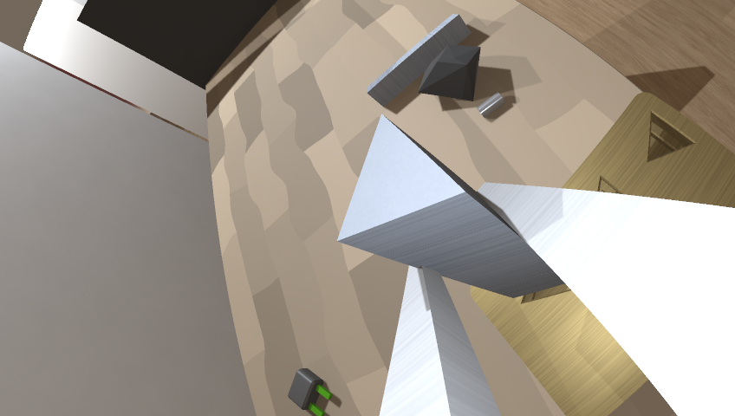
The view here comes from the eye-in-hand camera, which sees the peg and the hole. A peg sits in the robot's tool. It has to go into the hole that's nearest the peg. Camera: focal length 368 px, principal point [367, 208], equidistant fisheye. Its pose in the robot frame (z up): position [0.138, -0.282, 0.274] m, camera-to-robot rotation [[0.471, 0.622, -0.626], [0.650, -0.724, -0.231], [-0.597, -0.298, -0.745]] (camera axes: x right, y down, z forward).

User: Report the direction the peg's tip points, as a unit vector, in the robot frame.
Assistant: [0.03, 0.02, -1.00]

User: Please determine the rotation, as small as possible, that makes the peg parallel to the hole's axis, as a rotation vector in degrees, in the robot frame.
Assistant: [-1, 2, 0]

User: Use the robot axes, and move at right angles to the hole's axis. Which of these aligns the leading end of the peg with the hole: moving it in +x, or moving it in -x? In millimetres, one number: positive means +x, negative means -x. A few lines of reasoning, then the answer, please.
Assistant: Move right ≈ -1.9 mm, along [0.59, 0.81, 0.00]
Move down in the image ≈ -2.6 mm, along [0.81, -0.59, 0.00]
x: -1.9 × 0.59 + -2.6 × 0.81 = -3.2 mm
Answer: -3.2

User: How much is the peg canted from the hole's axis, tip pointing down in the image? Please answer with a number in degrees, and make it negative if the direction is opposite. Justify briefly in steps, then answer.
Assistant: Tip at [538, 273]
50 mm back along its center line: [508, 254]
If it were straight, that would be at [513, 254]
The difference has a component of 1.4 px up in the image
At about 2.57 px/mm, that's 1.4 / 2.57 = 0.5 mm
Its rear end leans asin(0.5 / 50) = 1° that way, so its tip points down in the image
Answer: +1

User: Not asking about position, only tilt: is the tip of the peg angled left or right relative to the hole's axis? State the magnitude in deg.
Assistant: 2° right

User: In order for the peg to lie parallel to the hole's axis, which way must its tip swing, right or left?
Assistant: Left

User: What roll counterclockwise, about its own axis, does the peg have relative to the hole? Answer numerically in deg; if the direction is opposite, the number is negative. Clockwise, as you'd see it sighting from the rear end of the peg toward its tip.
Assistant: 0

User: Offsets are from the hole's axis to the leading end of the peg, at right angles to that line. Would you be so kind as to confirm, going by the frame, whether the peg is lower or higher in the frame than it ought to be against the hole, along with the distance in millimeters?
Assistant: Lower, 2.6 mm

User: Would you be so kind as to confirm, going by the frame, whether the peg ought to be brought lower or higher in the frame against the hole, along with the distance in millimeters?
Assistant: Higher, 2.6 mm
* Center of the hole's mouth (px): [546, 278]
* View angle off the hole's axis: 12°
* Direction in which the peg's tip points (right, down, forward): [0.63, 0.30, 0.72]

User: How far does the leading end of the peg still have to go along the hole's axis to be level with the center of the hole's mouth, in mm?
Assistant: Unclear when looking along the axis: roughly 34 to 58 mm. A side view would settle it.
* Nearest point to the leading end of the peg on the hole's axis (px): [534, 268]
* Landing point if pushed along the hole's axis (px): [550, 282]
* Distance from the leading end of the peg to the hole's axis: 3.2 mm
